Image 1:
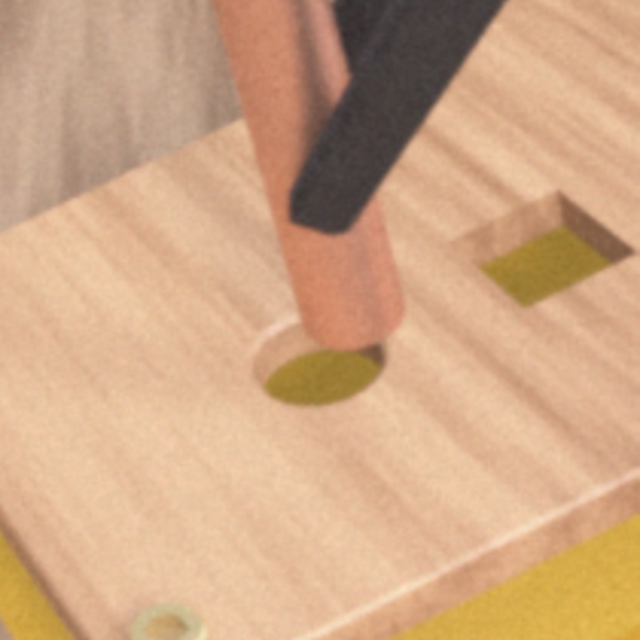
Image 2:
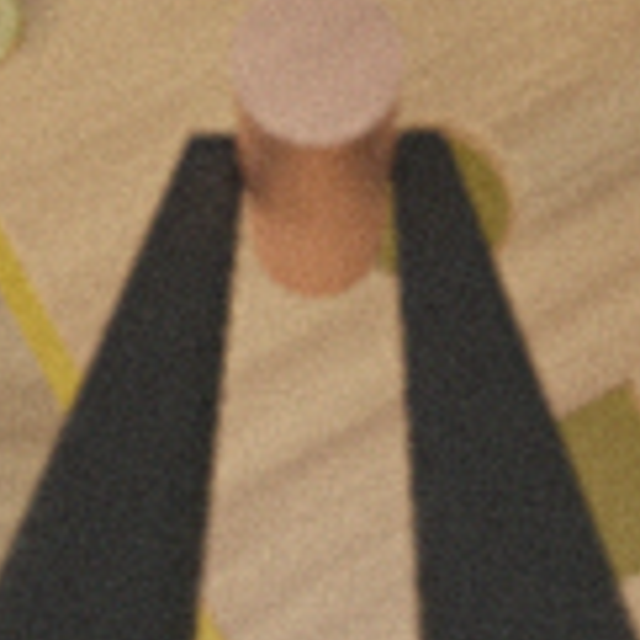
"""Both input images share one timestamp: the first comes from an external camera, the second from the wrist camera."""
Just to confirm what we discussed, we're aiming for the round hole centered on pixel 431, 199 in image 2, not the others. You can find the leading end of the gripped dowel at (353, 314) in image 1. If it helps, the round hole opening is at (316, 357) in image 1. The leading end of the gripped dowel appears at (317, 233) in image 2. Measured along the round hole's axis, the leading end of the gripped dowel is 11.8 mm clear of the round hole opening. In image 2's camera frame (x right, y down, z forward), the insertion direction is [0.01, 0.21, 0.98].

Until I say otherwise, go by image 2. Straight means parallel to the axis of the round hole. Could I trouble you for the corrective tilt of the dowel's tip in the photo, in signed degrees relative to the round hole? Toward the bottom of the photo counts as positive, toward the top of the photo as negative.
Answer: -2°
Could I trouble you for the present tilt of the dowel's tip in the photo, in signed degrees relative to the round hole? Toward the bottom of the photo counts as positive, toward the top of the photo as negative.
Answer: +2°
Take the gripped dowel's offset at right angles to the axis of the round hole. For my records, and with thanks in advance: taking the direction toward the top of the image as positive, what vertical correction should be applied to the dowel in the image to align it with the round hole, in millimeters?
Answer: +4.7 mm
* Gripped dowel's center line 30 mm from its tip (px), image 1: (278, 29)
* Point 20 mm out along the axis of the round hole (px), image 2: (443, 132)
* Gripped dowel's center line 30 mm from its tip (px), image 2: (317, 101)
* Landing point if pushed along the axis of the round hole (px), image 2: (319, 266)
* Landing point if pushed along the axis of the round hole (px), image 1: (375, 414)
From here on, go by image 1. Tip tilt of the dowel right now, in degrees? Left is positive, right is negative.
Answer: -2°
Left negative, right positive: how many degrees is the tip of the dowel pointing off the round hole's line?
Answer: 2°
